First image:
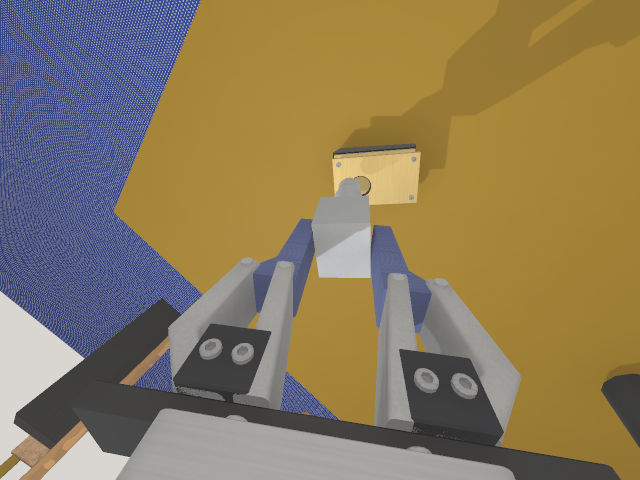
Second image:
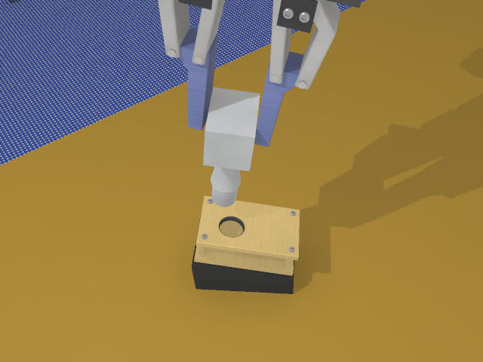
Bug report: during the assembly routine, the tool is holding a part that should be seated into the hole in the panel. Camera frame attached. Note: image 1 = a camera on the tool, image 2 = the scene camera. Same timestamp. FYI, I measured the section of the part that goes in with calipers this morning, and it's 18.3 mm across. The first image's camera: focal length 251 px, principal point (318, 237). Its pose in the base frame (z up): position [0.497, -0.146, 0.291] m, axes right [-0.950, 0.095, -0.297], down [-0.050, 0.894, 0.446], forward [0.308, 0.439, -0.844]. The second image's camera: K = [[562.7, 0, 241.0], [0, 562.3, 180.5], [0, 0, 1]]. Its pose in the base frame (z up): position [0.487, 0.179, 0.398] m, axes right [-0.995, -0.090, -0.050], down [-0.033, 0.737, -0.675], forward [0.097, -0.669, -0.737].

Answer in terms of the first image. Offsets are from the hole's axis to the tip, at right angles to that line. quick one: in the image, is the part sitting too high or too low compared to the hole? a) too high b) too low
a
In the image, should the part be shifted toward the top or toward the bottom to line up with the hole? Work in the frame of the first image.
Toward the bottom
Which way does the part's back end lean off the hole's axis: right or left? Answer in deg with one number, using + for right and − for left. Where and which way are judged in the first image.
-1
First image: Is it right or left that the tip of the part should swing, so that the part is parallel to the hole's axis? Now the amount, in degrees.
Left, 1°
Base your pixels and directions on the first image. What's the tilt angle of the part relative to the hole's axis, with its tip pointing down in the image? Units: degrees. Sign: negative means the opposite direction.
-6
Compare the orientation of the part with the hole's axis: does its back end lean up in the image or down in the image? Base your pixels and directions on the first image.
Down
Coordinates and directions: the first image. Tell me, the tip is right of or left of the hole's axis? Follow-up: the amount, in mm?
Left, 9.8 mm
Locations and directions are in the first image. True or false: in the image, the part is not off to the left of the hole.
False
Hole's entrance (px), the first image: (360, 186)
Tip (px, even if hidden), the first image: (349, 187)
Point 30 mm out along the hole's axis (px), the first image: (360, 196)
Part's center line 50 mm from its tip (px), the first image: (346, 215)
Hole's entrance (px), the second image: (231, 226)
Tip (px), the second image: (224, 197)
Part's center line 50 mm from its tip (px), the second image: (228, 155)
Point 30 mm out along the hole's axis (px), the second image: (236, 201)
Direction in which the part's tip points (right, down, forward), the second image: [-0.09, 0.58, 0.81]
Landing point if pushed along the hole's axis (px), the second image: (220, 218)
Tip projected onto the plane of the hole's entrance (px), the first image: (350, 180)
